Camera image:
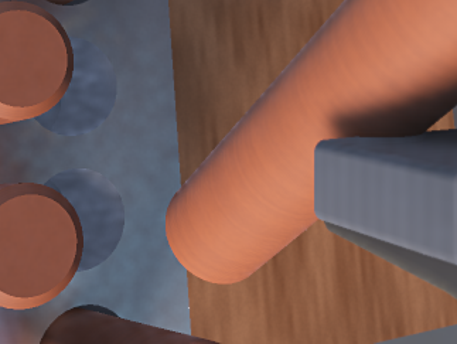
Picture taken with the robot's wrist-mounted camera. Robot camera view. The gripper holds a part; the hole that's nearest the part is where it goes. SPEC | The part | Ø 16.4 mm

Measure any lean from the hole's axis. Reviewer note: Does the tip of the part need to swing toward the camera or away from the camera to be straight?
The tip needs to swing 7° toward the camera.
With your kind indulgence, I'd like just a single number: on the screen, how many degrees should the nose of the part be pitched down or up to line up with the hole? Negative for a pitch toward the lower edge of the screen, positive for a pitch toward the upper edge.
+22°
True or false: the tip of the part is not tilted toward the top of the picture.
True
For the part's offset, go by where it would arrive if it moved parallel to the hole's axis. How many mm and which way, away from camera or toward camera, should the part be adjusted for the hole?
4.1 mm toward the camera.
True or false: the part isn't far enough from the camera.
False
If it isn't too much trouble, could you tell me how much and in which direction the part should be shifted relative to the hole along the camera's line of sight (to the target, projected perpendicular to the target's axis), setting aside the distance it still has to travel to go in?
4.1 mm toward the camera
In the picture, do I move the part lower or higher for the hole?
Move it higher in the picture.
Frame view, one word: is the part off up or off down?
down
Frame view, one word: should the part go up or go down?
up
